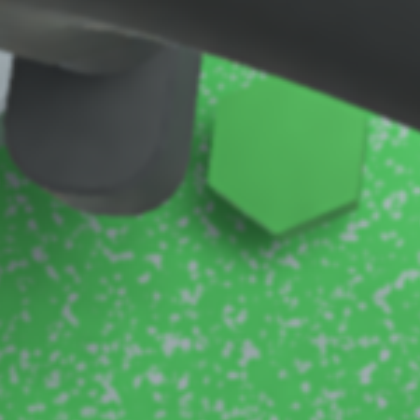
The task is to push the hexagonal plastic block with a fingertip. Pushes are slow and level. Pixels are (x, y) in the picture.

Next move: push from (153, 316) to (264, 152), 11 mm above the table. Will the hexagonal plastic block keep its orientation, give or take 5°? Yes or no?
No
